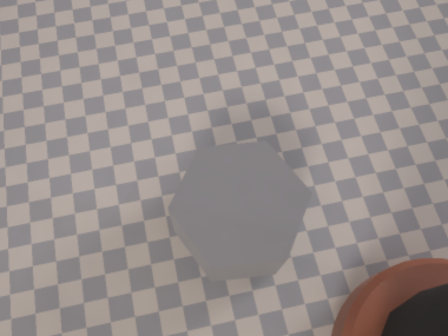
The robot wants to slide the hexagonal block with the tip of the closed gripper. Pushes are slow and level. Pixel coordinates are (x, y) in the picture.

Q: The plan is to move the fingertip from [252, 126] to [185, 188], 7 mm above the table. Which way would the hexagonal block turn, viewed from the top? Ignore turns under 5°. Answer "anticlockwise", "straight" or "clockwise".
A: anticlockwise
